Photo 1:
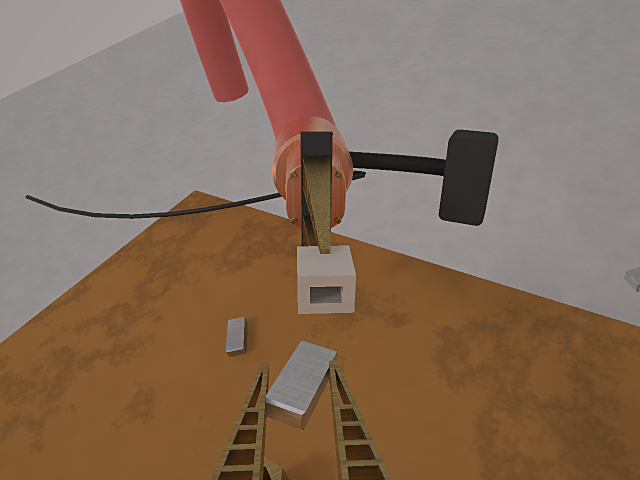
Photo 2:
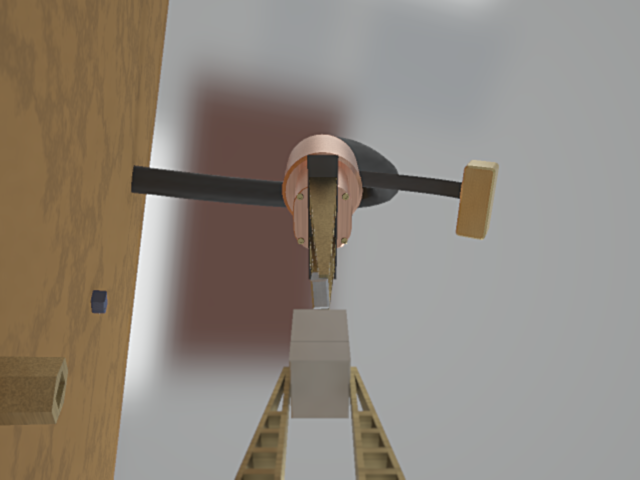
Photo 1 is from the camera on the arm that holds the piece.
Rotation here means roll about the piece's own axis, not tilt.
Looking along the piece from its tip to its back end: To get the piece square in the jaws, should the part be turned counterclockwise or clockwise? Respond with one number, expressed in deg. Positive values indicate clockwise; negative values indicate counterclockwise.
4
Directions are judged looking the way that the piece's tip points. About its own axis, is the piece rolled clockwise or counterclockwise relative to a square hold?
clockwise
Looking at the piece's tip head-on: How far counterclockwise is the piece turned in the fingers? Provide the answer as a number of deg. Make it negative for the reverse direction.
4
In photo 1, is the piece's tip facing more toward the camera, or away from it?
away
